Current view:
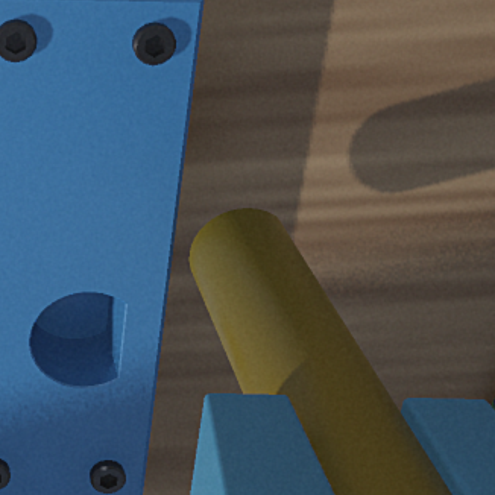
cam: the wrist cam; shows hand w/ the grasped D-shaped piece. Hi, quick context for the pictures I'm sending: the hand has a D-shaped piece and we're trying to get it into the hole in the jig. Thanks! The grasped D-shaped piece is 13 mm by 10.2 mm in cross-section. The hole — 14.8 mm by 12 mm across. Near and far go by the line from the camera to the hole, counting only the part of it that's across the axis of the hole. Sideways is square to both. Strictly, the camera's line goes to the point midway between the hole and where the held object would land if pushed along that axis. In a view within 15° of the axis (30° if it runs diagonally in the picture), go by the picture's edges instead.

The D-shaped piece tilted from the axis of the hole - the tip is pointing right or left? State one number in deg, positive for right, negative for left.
0
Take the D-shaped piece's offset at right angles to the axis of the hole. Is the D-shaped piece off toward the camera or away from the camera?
toward the camera
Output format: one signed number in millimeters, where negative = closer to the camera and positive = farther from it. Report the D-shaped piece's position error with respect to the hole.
-7
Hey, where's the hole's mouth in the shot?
[86, 341]
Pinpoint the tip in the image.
[241, 254]
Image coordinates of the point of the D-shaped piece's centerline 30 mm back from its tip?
[324, 411]
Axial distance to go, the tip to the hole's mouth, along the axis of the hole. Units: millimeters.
2 mm
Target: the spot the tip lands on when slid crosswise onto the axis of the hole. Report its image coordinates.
[88, 350]
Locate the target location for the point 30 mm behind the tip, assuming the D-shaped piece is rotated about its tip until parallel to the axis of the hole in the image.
[323, 412]
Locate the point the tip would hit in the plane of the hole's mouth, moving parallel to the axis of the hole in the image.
[237, 246]
